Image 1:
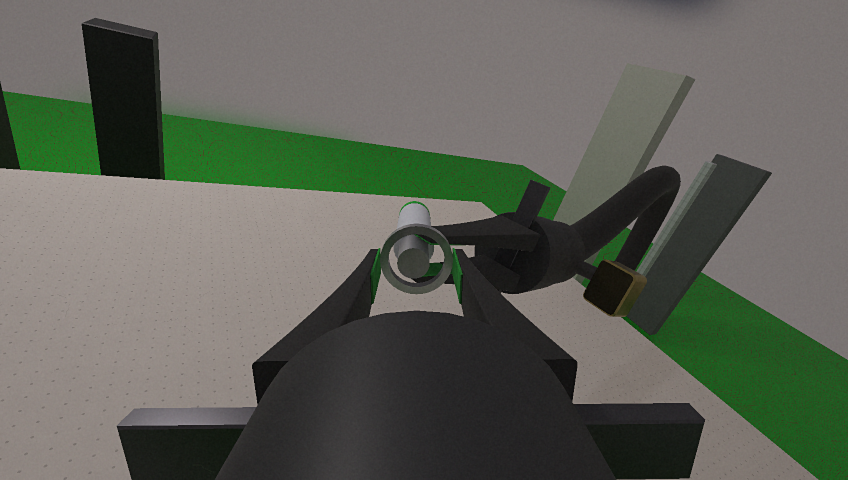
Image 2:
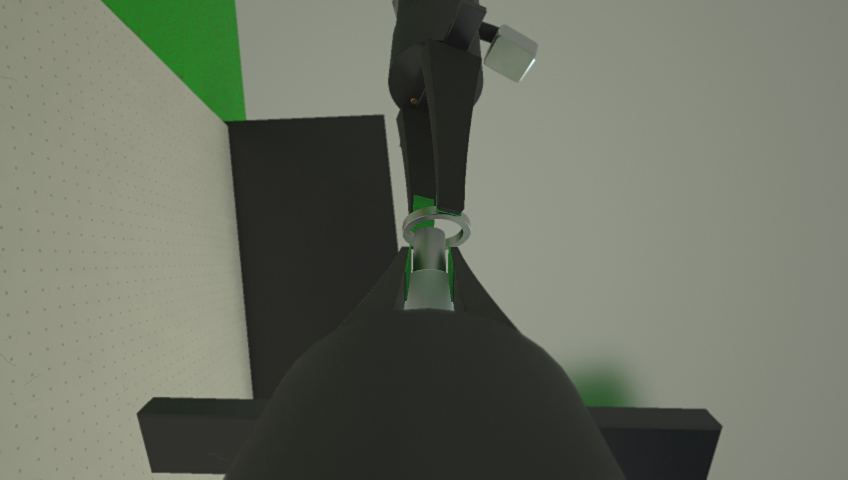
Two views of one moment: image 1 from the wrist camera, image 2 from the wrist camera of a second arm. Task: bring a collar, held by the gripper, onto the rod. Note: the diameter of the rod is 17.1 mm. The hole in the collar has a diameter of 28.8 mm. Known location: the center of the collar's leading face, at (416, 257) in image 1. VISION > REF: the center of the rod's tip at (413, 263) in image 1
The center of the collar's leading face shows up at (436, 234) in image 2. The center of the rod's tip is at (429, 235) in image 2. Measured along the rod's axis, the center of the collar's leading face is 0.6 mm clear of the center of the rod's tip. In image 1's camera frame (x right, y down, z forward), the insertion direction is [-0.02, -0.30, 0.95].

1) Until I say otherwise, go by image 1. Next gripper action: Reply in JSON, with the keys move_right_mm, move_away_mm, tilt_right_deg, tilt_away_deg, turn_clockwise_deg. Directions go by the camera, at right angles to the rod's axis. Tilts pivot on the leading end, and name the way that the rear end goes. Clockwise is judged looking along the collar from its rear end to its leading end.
{"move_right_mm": -1.7, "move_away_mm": 3.5, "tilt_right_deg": 1, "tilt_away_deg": -1, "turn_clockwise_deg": 0}
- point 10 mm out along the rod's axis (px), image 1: (413, 270)
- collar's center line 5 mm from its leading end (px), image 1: (416, 261)
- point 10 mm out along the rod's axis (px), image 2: (429, 220)
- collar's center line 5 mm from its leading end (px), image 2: (436, 226)
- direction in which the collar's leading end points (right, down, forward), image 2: [0.02, 0.86, -0.52]
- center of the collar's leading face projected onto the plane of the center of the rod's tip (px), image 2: (436, 235)
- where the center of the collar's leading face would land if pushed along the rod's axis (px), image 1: (416, 257)
